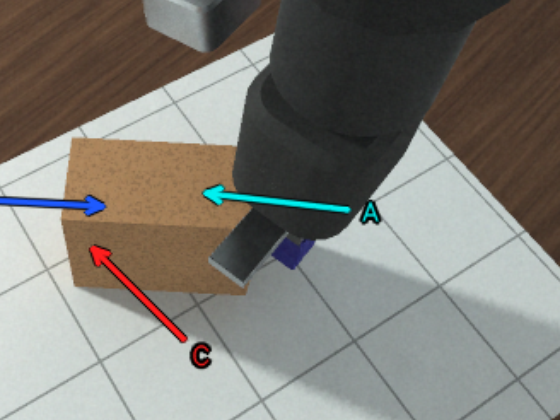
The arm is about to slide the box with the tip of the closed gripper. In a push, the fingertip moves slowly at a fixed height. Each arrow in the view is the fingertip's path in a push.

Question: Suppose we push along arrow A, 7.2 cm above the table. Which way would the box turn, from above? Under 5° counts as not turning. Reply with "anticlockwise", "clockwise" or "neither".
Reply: neither
